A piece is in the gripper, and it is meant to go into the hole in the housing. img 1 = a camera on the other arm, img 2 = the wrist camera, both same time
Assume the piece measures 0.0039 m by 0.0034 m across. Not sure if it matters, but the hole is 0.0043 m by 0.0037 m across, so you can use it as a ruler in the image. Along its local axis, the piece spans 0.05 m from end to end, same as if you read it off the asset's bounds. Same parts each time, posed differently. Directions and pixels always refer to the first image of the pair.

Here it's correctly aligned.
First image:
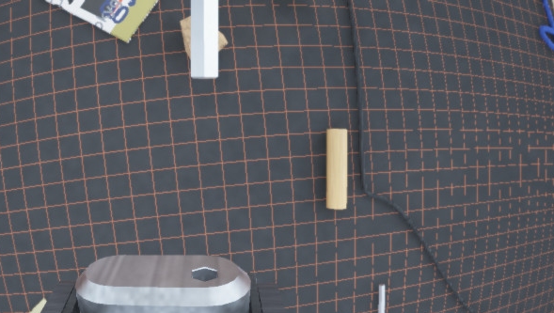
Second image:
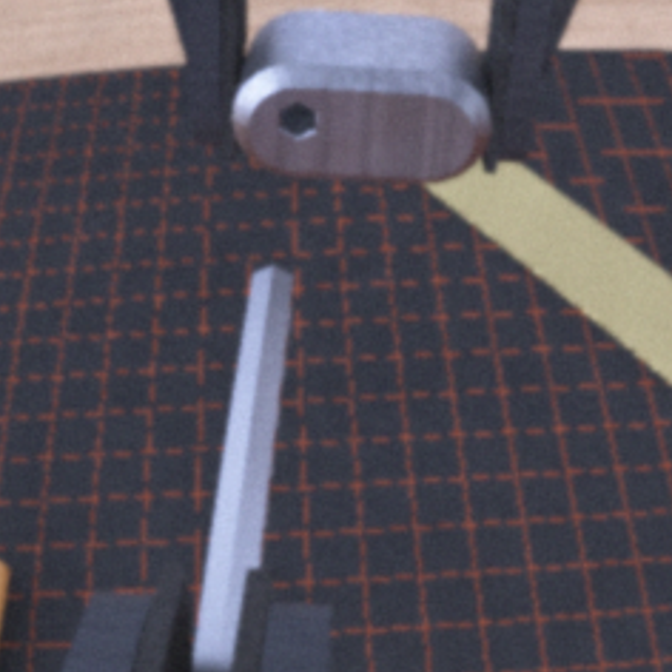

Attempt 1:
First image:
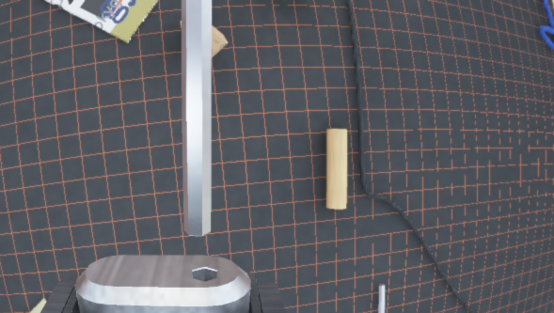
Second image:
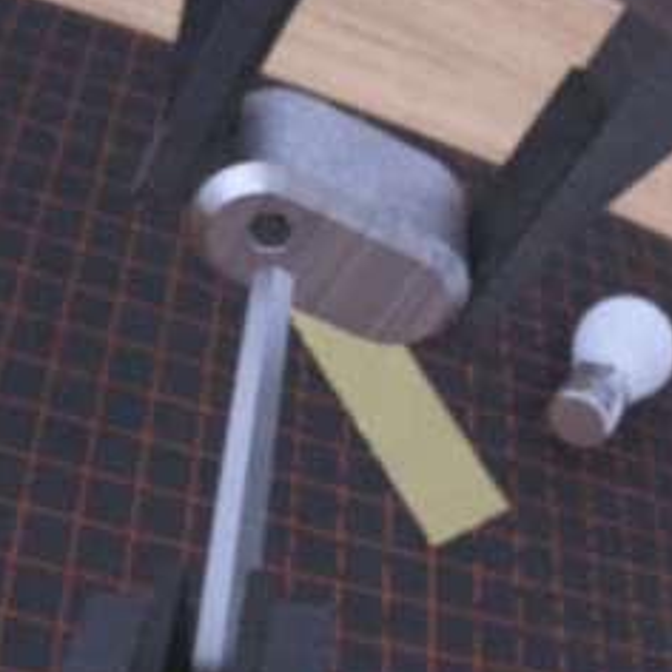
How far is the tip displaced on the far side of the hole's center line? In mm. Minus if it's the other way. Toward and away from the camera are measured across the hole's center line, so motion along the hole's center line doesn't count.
0
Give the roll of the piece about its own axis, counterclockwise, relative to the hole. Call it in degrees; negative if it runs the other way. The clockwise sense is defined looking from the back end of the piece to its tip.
22
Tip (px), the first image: [197, 232]
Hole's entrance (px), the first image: [204, 274]

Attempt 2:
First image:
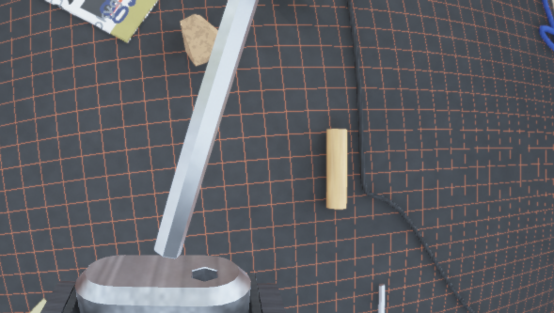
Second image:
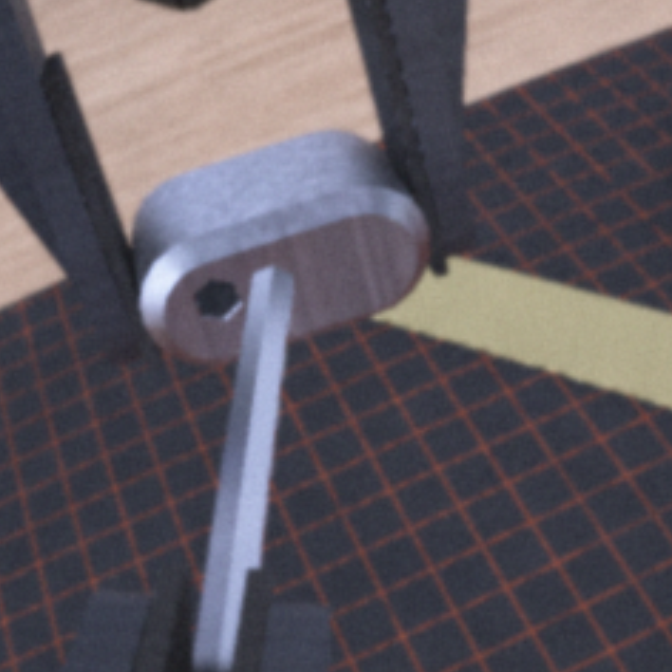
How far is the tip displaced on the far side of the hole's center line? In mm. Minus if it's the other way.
-2
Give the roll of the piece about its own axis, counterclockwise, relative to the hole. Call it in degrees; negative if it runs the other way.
-15
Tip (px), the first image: [167, 253]
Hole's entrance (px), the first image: [204, 274]

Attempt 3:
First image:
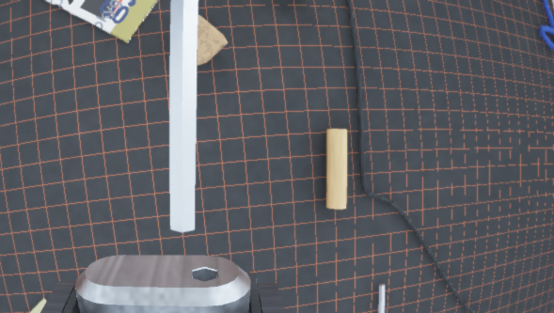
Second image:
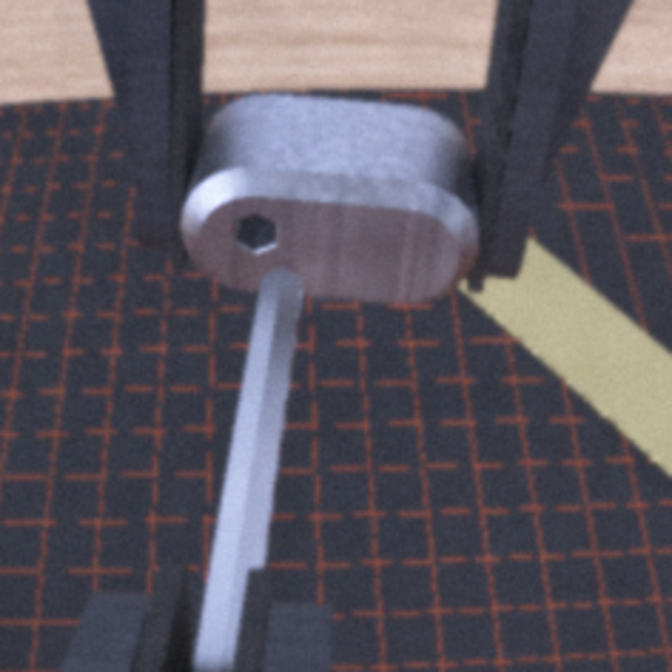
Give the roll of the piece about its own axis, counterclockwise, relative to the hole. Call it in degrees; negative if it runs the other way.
0
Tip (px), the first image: [182, 228]
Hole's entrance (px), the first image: [204, 274]

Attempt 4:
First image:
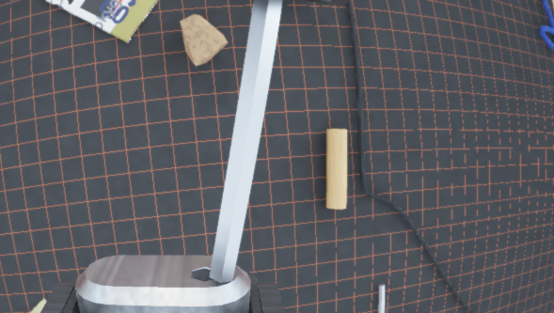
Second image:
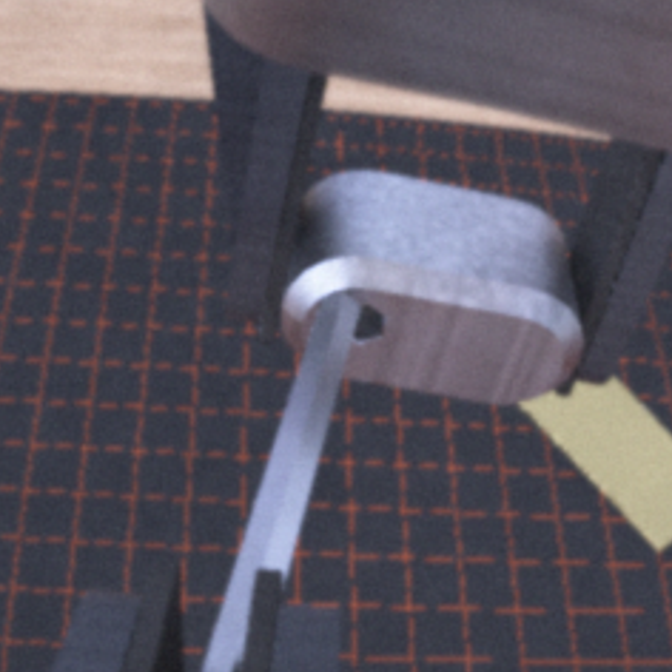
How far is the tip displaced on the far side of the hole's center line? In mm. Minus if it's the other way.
-2
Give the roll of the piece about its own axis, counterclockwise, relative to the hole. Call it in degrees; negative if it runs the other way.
-4
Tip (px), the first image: [220, 276]
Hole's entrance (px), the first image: [204, 274]
